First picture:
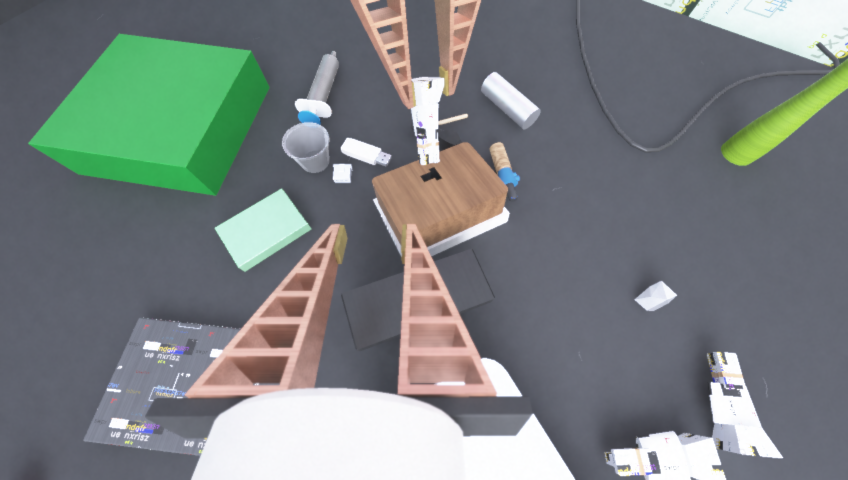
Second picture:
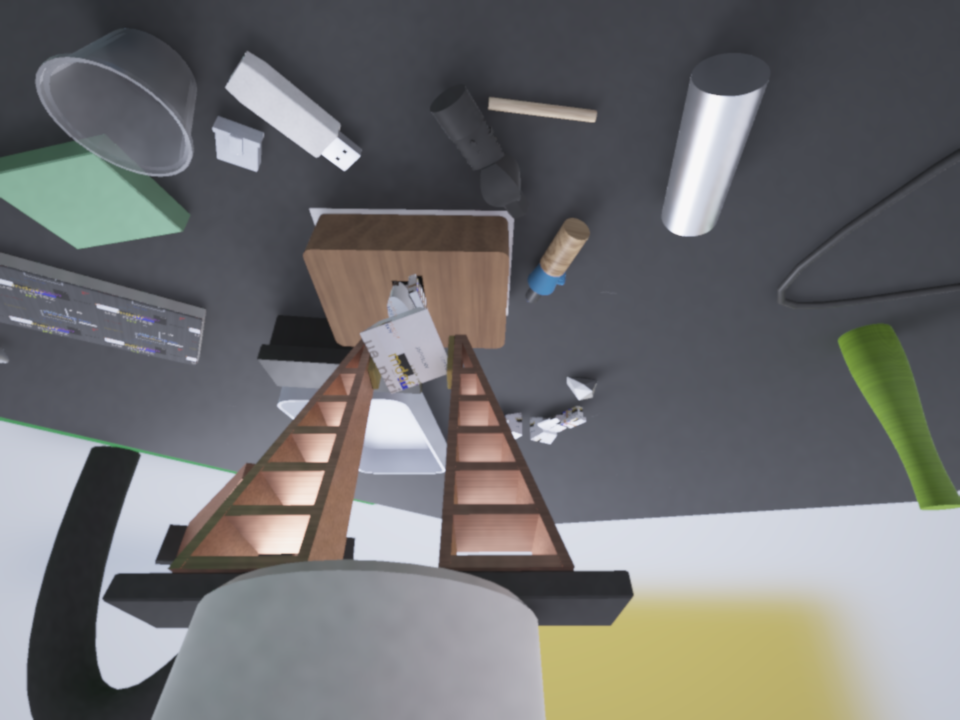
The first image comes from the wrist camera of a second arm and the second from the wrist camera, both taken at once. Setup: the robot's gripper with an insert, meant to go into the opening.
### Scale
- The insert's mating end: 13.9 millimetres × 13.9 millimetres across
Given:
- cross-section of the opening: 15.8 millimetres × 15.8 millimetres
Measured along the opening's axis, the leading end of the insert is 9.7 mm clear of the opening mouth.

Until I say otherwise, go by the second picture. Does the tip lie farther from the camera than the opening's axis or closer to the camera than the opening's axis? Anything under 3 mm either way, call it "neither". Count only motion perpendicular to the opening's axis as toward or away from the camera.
closer

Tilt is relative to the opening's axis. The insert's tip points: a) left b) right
a

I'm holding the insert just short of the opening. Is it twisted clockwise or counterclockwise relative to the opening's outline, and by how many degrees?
Counterclockwise, 16.3 degrees.

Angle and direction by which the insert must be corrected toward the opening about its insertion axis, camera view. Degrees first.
16.3° clockwise

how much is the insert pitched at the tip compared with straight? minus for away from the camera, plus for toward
-24.7°

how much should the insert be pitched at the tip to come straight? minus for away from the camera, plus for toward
+24.7°
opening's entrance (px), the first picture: (430, 175)
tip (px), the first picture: (427, 162)
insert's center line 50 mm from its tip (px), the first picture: (423, 99)
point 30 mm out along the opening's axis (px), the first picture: (428, 148)
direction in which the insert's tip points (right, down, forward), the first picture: [0.08, 0.85, 0.53]
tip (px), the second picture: (407, 291)
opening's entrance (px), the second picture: (408, 287)
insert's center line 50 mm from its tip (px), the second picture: (408, 336)
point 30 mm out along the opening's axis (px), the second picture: (400, 331)
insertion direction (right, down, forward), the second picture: [0.02, -0.78, 0.62]
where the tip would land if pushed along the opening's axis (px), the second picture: (409, 277)
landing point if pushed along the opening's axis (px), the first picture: (428, 170)
